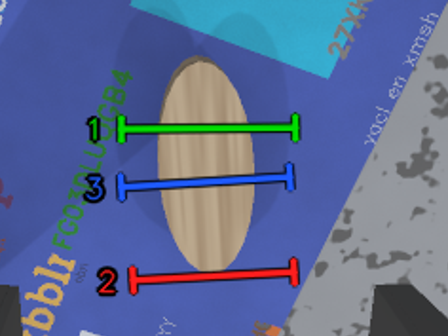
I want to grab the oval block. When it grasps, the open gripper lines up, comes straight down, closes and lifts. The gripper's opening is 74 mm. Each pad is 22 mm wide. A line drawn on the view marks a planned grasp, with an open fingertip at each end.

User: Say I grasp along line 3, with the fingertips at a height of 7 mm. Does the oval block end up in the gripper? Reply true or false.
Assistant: true
